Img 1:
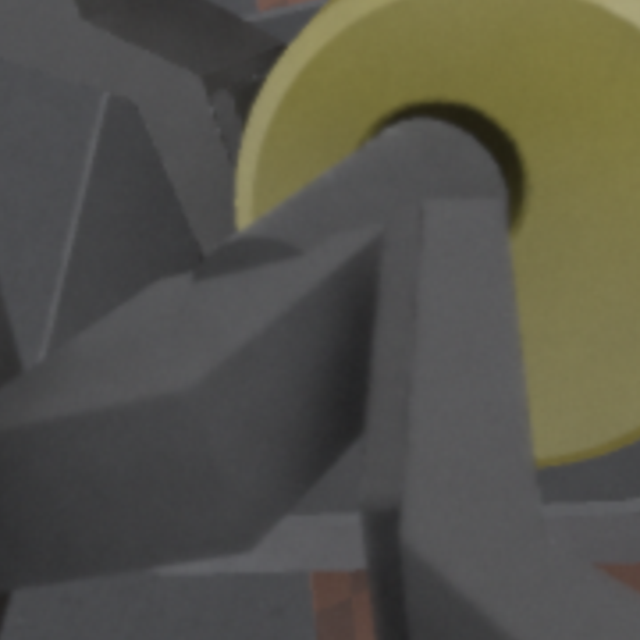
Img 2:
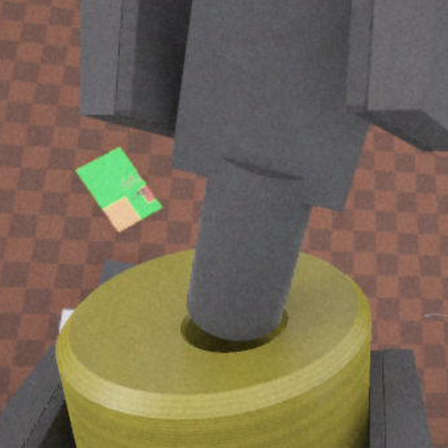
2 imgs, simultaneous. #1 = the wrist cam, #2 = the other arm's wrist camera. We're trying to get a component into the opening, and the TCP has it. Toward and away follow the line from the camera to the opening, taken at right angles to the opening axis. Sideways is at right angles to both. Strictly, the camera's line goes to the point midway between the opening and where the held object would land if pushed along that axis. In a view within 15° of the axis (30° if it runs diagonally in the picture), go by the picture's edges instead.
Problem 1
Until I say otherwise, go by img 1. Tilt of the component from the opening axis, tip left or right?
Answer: Right

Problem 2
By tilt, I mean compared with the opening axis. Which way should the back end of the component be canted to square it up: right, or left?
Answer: It should be canted right.
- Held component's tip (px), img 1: [435, 196]
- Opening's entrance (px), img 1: [439, 185]
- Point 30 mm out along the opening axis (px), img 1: [360, 377]
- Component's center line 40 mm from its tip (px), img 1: [116, 462]
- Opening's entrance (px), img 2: [235, 321]
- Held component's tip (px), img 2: [234, 308]
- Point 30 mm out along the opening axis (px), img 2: [217, 104]
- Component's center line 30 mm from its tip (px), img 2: [280, 105]
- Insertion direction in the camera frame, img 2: [-0.01, 0.92, 0.39]
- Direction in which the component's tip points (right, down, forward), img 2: [-0.27, 0.84, 0.47]
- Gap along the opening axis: 1.9 mm
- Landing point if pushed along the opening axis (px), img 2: [235, 320]
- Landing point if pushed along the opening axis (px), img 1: [439, 187]

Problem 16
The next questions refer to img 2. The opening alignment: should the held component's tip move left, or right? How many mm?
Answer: Left, 0.1 mm
